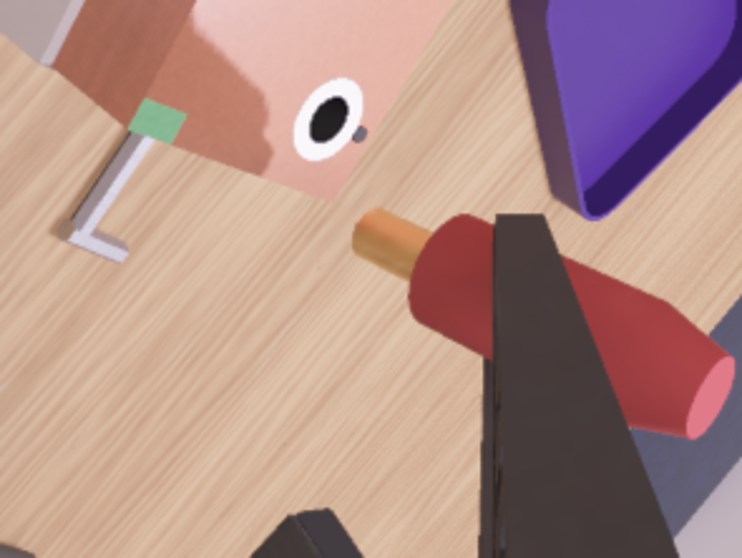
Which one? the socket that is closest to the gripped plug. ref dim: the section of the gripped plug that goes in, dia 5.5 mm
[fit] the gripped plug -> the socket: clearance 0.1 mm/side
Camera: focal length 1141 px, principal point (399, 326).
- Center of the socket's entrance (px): (328, 120)
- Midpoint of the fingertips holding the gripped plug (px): (511, 292)
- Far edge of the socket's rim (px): (341, 130)
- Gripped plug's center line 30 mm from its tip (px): (614, 351)
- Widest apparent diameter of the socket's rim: 55 px
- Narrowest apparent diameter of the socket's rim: 34 px
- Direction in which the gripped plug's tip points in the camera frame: [-0.75, -0.40, 0.53]
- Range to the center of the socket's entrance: 12.3 cm
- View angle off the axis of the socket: 51°
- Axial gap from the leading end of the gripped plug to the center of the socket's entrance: 11 mm
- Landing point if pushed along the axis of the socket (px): (294, 176)
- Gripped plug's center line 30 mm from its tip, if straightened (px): (587, 400)
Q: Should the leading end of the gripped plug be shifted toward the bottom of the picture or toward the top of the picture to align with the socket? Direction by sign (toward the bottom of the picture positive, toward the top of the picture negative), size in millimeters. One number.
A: -7
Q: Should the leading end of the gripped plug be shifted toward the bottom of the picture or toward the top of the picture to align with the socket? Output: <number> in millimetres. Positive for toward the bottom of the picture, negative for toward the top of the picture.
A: -7
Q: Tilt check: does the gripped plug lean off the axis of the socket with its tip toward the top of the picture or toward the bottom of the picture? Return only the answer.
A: Down
